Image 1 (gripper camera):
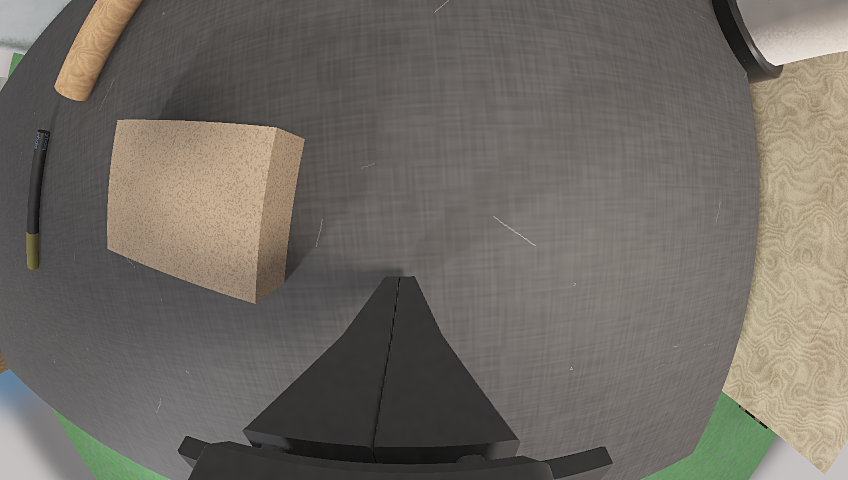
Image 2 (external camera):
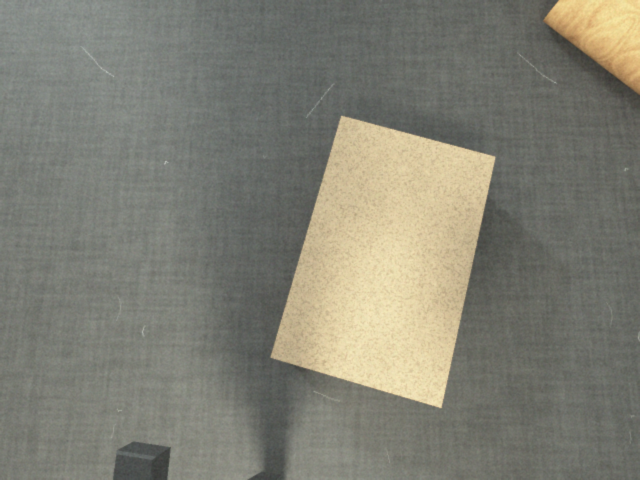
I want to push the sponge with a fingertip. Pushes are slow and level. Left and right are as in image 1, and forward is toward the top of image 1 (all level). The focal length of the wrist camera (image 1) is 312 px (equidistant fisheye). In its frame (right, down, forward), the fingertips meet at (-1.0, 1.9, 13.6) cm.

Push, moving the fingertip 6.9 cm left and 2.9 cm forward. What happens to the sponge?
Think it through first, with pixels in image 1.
The push goes from (400, 284) to (255, 221).
In image 1, it goes mostly left.
The center of mass is at (187, 197). Projected to the push's height, it's at (198, 196).
The push's line passes through the center of mass.
Pushing left, through the center of mass, slides it with almost no turn.
Answer: It slides along with almost no turn.
